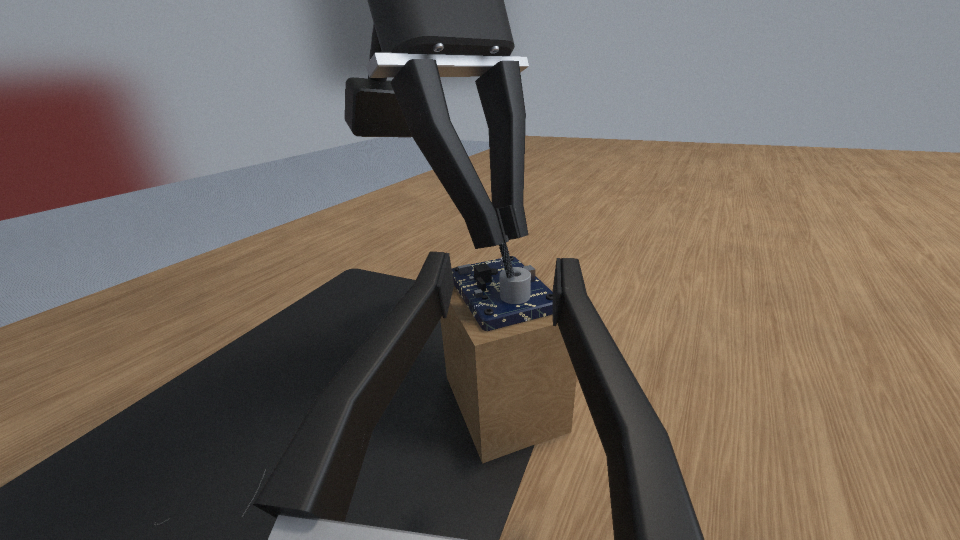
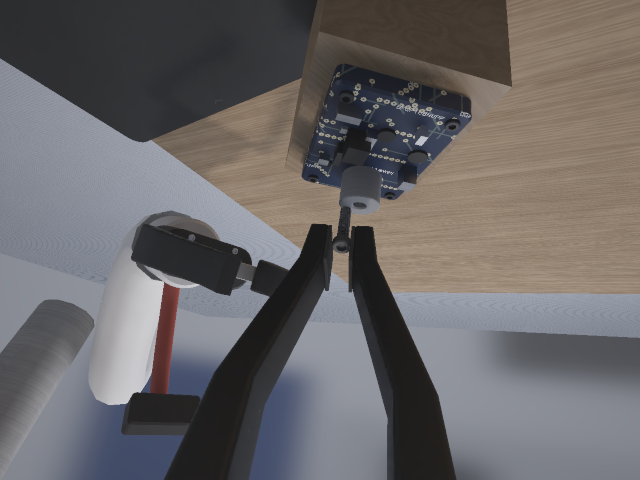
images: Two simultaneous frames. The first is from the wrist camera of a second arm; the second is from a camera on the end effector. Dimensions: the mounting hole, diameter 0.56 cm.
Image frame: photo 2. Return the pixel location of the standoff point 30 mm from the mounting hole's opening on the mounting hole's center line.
(352, 271)

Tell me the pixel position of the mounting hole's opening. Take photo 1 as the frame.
(515, 273)

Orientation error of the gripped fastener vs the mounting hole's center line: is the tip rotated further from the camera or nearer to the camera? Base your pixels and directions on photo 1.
Nearer

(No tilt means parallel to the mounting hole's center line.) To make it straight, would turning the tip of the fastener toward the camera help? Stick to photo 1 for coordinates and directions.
No

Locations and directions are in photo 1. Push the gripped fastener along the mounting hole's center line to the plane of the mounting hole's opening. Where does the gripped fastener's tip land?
(511, 278)

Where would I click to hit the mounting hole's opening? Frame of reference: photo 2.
(359, 205)

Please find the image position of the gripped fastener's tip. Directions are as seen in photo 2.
(345, 210)

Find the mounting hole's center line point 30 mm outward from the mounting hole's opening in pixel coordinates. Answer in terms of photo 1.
(515, 224)

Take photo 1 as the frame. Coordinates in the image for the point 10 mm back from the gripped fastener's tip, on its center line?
(506, 260)

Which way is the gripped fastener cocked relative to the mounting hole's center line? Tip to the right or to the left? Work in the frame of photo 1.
Right

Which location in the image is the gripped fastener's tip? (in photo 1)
(511, 277)

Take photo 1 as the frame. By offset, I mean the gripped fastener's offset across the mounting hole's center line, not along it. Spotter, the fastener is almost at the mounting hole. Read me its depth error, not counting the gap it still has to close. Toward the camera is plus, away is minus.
+6.1 mm

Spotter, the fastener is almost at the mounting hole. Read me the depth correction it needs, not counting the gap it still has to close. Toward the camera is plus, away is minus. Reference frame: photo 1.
-6.1 mm

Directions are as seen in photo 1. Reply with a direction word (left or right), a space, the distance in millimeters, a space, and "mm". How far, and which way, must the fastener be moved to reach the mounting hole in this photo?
right 2.2 mm

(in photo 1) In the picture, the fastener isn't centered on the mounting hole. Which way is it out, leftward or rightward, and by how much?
Leftward, 2.2 mm

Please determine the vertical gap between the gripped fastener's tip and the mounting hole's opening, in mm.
1.0

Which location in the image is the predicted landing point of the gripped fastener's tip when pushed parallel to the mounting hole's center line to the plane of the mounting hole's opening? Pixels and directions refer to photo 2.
(346, 208)

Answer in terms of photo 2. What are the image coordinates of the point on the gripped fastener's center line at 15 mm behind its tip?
(343, 233)
